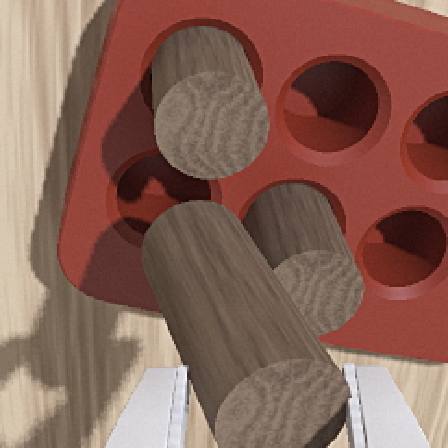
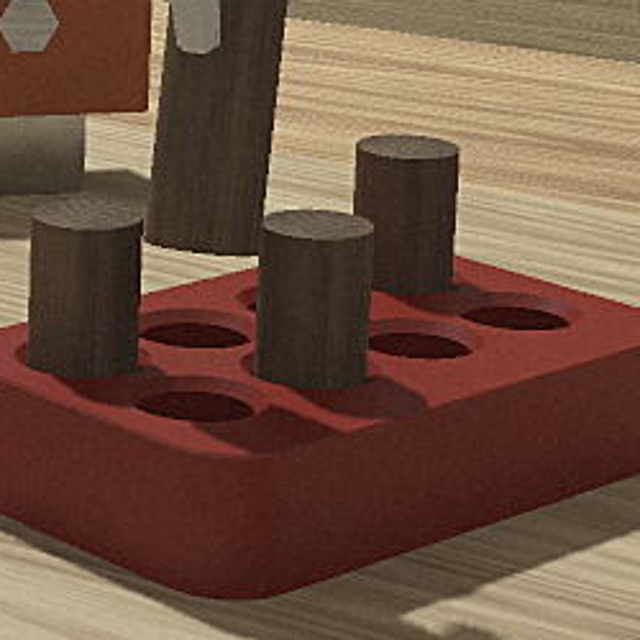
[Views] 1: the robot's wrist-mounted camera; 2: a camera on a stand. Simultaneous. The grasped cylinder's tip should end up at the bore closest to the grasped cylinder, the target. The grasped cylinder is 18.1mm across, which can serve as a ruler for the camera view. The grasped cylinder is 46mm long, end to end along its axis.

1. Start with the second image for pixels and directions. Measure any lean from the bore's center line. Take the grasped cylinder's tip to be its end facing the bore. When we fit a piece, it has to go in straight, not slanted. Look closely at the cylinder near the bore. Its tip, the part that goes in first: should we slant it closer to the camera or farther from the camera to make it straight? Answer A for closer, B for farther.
B

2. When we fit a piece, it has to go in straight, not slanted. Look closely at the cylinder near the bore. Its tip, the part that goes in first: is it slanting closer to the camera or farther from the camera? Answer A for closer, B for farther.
A

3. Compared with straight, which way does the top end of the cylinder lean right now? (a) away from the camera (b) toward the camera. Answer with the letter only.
a

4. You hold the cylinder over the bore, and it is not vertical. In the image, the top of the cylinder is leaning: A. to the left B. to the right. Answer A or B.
B

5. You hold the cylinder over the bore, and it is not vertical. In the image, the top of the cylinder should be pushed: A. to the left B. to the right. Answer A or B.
A

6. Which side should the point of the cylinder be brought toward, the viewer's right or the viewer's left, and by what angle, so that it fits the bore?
The viewer's right, 3.9°

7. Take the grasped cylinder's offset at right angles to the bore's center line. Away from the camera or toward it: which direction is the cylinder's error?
Away from the camera.
